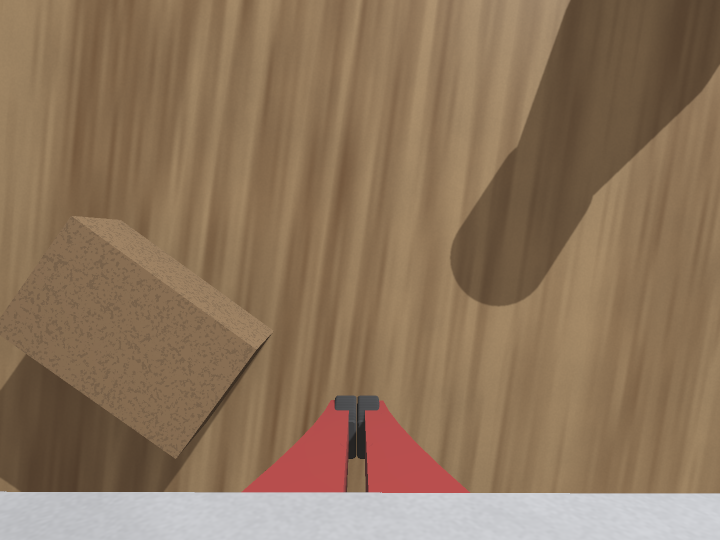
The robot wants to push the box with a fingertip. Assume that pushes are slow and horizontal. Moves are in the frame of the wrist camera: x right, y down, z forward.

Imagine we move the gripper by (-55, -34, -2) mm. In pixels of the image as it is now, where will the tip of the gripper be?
(197, 316)

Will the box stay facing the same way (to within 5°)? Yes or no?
No

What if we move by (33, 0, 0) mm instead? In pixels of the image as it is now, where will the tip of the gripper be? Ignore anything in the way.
(452, 412)
